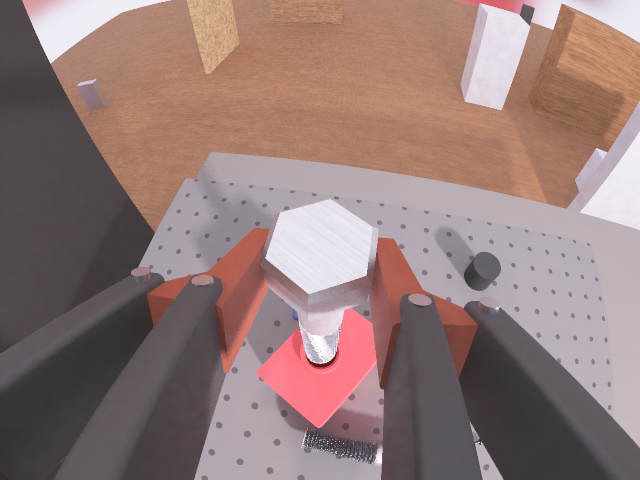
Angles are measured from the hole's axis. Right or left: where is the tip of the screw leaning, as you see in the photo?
left
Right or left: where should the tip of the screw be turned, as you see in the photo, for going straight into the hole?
right
